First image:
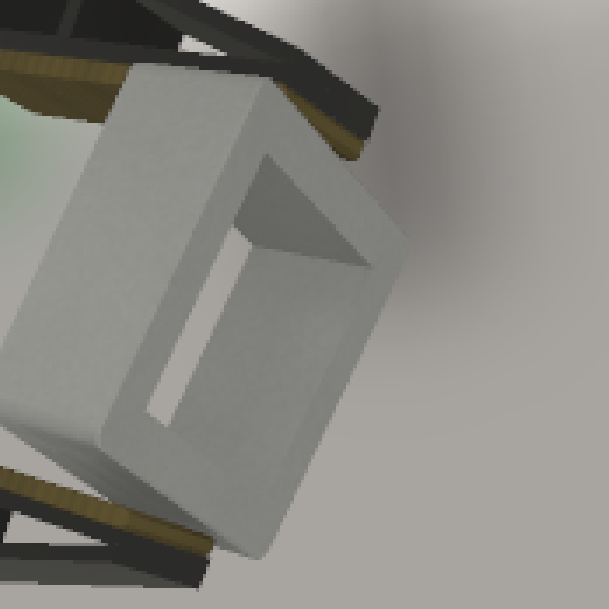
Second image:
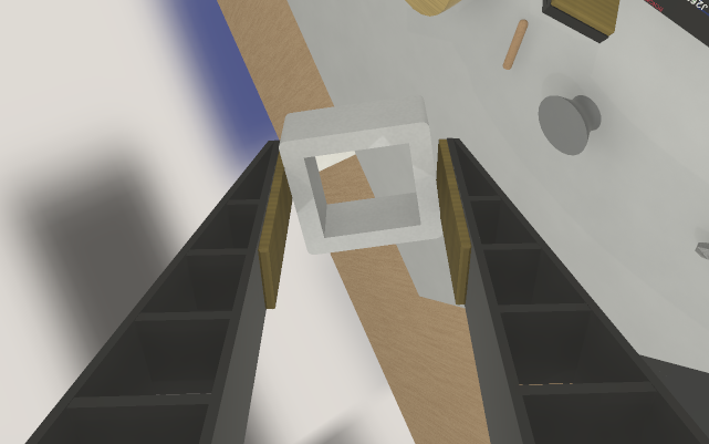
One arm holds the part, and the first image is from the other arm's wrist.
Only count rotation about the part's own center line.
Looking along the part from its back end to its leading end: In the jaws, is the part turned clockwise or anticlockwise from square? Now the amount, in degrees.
9 degrees anticlockwise

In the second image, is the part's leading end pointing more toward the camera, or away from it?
Away
